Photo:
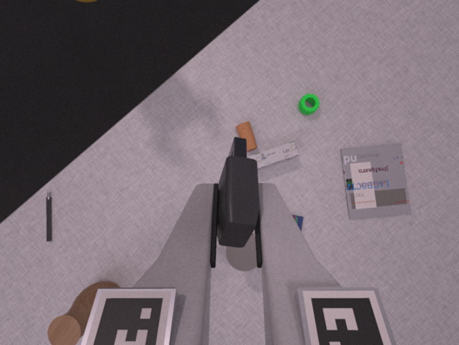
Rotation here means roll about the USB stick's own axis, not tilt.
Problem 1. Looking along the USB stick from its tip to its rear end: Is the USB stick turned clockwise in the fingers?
no
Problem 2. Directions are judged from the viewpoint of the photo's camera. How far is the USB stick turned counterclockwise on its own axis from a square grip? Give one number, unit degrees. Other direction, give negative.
-14
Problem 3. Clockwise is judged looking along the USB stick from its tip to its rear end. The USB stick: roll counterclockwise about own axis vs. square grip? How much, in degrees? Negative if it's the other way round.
14
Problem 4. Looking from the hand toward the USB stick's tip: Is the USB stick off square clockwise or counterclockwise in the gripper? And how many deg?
clockwise, 14 deg
